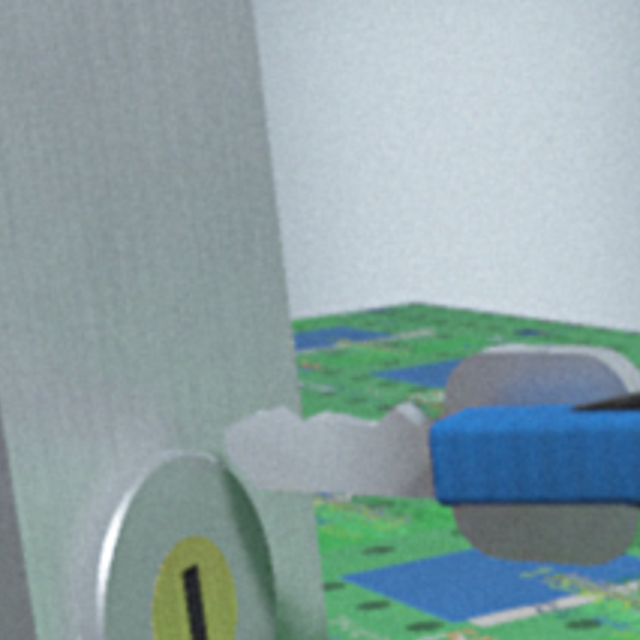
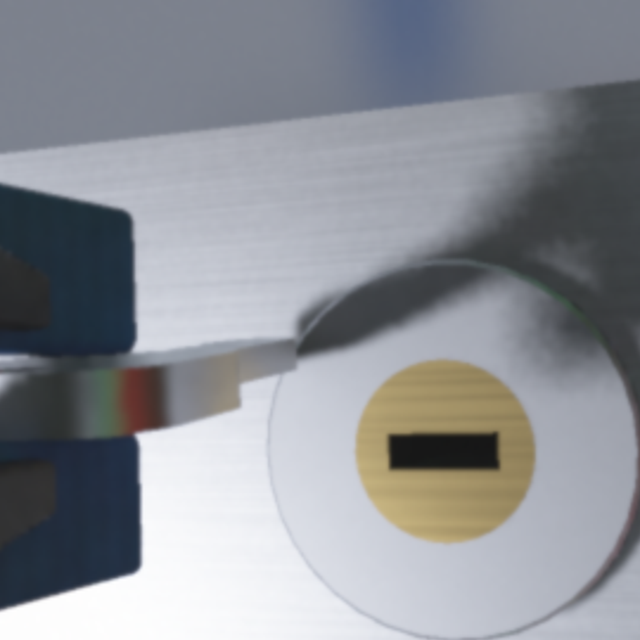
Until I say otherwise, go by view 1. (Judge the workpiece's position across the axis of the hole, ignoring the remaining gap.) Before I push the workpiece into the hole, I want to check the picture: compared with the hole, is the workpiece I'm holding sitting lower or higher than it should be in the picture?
higher

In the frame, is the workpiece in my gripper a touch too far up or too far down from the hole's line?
up

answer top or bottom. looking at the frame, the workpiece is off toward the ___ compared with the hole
top

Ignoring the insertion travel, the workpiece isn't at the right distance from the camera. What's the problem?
It's too far from the camera.

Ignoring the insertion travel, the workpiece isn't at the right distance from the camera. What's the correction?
Bring it closer to the camera.

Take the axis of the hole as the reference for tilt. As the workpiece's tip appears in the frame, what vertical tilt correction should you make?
Tip tilted down

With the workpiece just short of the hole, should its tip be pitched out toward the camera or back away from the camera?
Out toward the camera

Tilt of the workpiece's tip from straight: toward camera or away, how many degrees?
Away, 3°
